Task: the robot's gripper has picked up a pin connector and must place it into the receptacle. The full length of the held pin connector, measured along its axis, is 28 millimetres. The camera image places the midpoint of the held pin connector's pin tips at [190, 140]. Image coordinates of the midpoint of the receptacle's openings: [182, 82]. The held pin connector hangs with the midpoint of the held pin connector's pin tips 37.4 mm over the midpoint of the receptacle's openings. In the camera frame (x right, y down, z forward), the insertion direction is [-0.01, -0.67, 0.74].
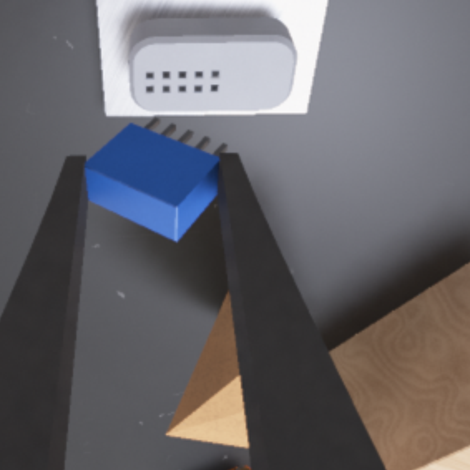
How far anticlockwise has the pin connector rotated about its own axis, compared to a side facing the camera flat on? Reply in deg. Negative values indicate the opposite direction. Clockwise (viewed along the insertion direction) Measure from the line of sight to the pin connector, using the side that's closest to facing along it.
32.2
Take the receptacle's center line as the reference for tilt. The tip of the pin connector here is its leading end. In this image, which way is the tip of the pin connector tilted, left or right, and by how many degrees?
Right, 34.0 degrees
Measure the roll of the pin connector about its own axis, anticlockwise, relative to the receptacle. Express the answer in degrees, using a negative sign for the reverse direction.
0.0
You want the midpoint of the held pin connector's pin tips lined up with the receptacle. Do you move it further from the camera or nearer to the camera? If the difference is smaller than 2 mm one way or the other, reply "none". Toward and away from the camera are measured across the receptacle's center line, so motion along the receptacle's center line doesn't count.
further
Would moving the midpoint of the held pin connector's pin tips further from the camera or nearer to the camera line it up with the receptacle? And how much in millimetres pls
5.9 mm further
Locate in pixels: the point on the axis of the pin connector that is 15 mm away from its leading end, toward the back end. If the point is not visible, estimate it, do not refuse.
[158, 172]
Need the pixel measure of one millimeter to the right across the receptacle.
3.2
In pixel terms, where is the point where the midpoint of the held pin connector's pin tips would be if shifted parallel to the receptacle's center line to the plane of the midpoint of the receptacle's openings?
[183, 65]
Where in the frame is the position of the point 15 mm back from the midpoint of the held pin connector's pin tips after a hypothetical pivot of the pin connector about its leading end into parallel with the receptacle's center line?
[193, 178]
